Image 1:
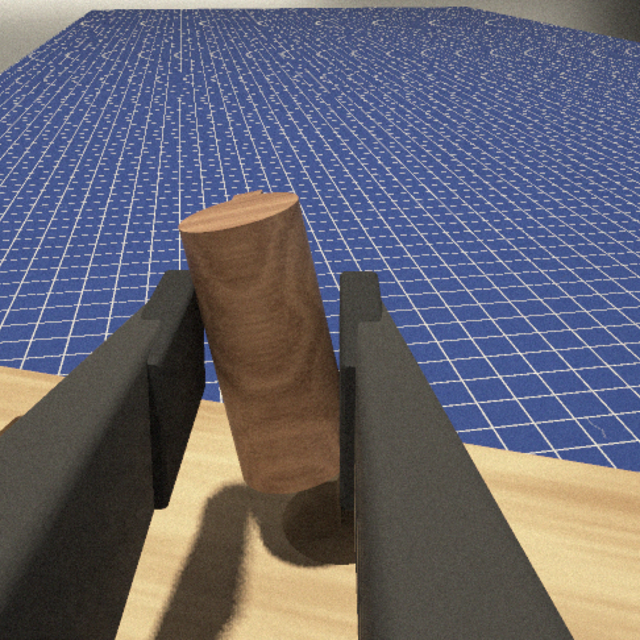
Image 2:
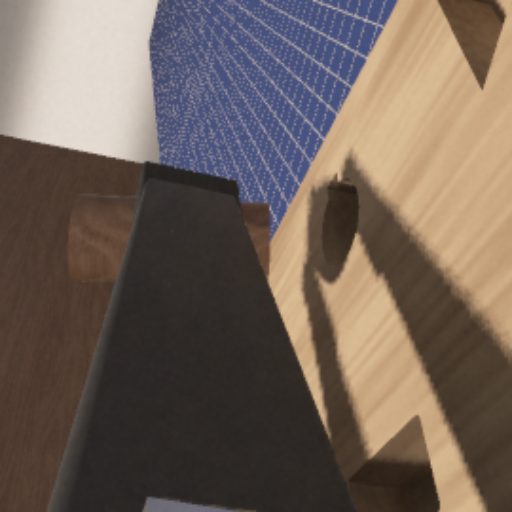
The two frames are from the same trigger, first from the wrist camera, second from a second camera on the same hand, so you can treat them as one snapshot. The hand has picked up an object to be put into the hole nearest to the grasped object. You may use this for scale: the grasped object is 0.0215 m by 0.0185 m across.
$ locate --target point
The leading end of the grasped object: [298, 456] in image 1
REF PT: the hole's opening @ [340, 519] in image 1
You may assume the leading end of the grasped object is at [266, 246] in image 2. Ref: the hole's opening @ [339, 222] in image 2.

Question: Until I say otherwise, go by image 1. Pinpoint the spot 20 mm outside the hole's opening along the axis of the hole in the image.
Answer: [341, 414]
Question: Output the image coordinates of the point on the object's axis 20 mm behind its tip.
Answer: [270, 340]
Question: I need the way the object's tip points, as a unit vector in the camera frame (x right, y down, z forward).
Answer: [0.22, 0.96, 0.15]
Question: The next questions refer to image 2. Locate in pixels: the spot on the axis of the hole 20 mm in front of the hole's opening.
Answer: [252, 204]
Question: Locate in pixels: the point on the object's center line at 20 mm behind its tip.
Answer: [173, 241]
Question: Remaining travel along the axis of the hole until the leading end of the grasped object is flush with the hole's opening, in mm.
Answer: 15.4 mm
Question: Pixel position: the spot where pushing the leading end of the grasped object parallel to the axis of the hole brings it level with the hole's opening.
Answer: [333, 258]
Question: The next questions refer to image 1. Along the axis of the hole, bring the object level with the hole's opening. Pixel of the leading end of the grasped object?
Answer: [299, 538]
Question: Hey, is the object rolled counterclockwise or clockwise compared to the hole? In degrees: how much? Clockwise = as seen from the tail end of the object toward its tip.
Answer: 15 deg counterclockwise
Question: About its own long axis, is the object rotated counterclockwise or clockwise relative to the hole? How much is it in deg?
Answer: 15 deg counterclockwise
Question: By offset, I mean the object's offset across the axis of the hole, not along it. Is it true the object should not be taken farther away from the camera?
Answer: No
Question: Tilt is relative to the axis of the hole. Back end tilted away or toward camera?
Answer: away
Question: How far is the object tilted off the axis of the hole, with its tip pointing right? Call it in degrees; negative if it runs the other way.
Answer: 13
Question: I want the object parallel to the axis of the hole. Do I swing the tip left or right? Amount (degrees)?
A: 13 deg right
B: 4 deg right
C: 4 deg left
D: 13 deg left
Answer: D
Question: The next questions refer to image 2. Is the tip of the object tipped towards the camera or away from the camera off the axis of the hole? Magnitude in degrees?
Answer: 11 deg towards
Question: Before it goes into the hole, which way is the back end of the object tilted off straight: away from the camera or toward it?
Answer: The back end is tilted 11° away from the camera.
